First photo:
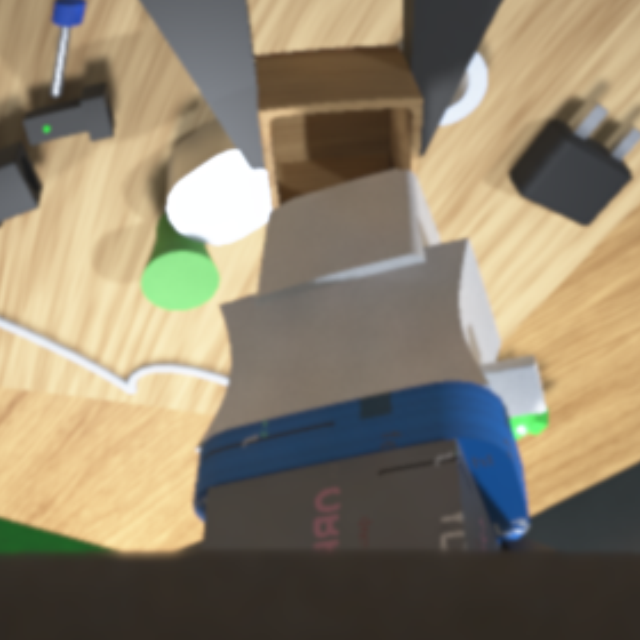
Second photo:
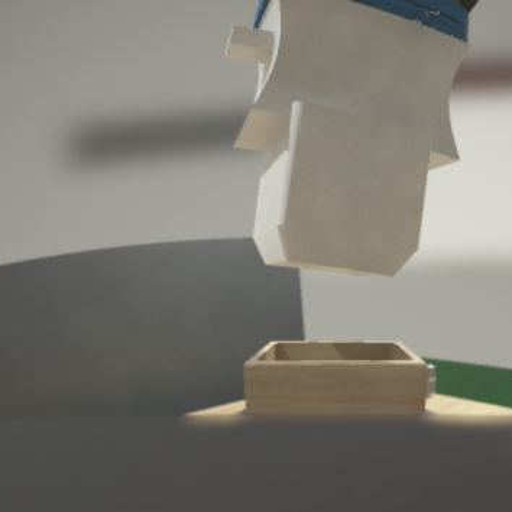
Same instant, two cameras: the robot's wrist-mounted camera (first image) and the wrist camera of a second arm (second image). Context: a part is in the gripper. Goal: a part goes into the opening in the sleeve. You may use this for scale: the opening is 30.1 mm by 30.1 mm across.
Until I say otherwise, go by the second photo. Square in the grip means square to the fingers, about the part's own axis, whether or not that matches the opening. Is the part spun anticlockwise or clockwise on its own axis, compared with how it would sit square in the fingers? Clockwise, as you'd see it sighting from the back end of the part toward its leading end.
anticlockwise
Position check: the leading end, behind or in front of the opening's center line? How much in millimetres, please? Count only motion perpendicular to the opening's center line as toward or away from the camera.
behind, 4 mm
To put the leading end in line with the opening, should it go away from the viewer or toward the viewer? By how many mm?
toward, 4 mm
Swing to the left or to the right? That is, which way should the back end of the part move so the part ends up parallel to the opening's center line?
left
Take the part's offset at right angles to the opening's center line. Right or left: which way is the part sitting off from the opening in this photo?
left
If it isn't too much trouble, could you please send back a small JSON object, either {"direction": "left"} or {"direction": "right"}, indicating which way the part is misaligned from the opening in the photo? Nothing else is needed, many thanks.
{"direction": "left"}
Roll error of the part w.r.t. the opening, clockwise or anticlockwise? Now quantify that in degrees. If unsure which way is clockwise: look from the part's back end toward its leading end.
anticlockwise, 19.3°
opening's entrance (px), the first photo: [343, 167]
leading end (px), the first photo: [363, 225]
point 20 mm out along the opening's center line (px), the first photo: [354, 219]
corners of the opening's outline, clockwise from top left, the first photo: [267, 117], [413, 106], [408, 215], [280, 225]
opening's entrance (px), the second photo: [335, 349]
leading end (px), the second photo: [325, 269]
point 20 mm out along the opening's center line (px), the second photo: [335, 258]
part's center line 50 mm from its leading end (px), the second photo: [352, 69]
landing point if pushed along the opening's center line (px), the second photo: [325, 347]
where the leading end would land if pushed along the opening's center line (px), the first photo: [353, 180]
